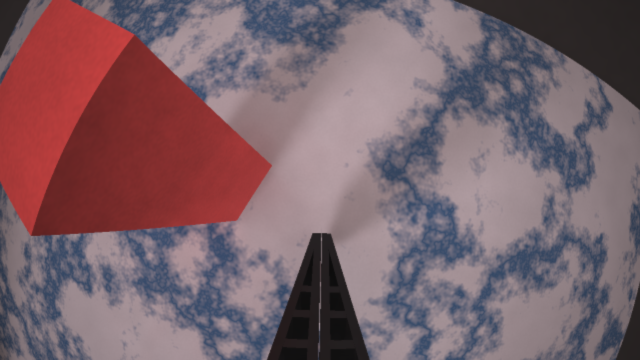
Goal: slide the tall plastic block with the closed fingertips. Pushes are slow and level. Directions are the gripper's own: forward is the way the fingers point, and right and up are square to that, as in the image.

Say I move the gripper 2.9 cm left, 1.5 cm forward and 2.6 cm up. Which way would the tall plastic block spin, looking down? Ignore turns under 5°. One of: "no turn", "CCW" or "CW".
CCW
